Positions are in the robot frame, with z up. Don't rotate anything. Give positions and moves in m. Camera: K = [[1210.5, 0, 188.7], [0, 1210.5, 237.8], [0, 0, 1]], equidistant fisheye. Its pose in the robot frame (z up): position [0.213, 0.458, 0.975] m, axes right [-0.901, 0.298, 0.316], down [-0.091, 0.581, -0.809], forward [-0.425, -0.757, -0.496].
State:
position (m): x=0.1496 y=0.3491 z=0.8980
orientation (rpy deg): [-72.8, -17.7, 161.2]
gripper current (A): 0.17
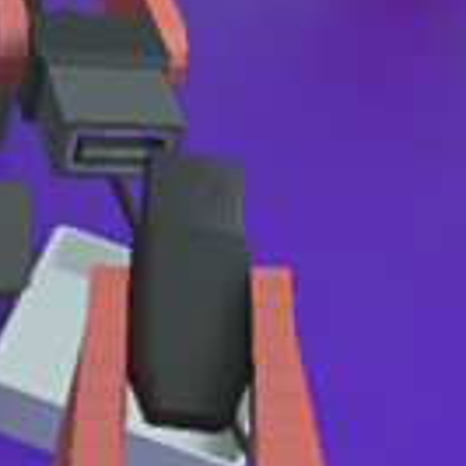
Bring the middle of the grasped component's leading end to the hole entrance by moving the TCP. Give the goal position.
x=0.1542 y=0.3369 z=0.8915

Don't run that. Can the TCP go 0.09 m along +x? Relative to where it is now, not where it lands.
x=0.0900 y=0.0000 z=0.0000
